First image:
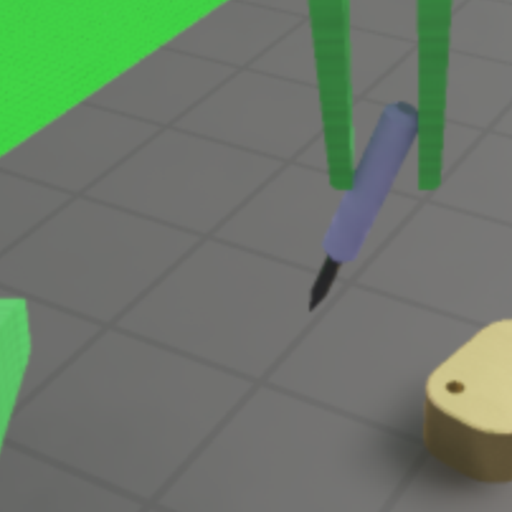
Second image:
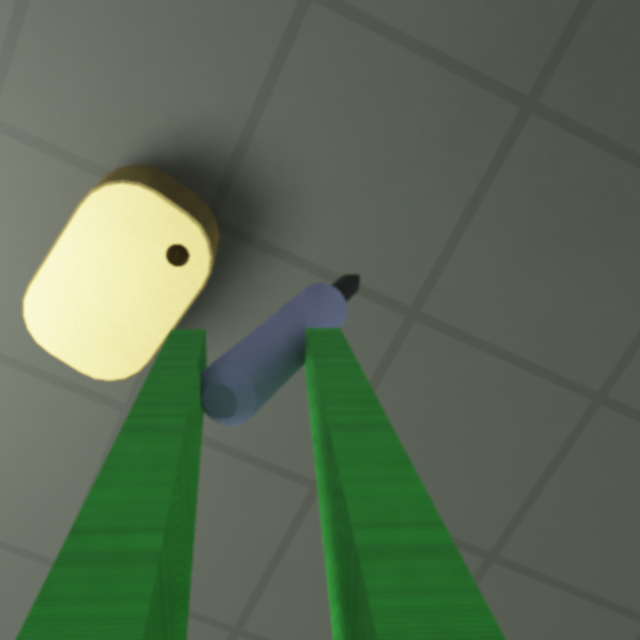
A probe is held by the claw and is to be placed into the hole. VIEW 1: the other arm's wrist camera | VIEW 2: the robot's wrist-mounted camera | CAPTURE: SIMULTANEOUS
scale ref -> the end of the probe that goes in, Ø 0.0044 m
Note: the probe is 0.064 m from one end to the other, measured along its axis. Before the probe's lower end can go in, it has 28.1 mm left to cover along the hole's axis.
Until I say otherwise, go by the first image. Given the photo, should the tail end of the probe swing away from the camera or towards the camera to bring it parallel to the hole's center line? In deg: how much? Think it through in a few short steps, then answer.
If it were straight, the probe would be seen about 52° from end-on
It's seen about 52° from end-on
Its tail end leans 52 - 52 = 0°
So: 0°
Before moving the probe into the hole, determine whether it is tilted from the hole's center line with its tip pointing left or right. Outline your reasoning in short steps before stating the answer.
Tip at (310, 310)
50 mm back along its center line: (382, 159)
If it were straight, that would be at (305, 143)
The difference has a component of 76.7 px right
At about 4.24 px/mm, that's 76.7 / 4.24 = 18.1 mm
Its tail end leans asin(18.1 / 50) = 21° that way, so its tip points left
So: Left
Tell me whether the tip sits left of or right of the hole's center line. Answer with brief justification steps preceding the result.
Tip at (310, 310), hole at (455, 387)
Gap along the axis ≈ 28.1 mm
Pushed straight in, it lands at (312, 390)
Its miss has a component of 142.9 px left
Scale that way ≈ 3.6 px/mm
Offset = 142.9 / 3.6 = 39.7 mm
So: Left
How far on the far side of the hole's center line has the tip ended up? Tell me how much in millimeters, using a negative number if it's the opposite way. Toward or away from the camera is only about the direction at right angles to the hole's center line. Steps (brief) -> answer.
The first image: tip at (310, 310), hole at (455, 387)
The second image: tip at (358, 276), hole at (177, 255)
Let g be the gap along the axis, d the offset away from the first image's camera, and s the offset to the right in the first image
s ≈ -39.7 mm
In the first image it looks 17.0 mm out along the axis: 0.75 g + 0.66 d + 0.05 s = 17.0
In the second image it looks -10.8 mm out along the axis: 0.3 g + 0.86 d + 0.42 s = -10.8
Solving: g = 27.9 mm, d = -2.9 mm
So: -2.9
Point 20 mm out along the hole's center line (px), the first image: (459, 331)
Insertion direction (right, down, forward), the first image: [0.01, 0.75, 0.66]
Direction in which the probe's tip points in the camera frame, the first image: [-0.35, 0.68, 0.65]
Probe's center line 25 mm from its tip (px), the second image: (316, 313)
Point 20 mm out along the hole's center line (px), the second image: (166, 281)
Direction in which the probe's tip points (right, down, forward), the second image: [0.37, -0.38, 0.85]
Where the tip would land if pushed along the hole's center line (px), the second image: (349, 239)
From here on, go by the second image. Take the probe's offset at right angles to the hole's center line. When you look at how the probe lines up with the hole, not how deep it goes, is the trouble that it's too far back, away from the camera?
No
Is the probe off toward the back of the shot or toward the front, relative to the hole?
Toward the front
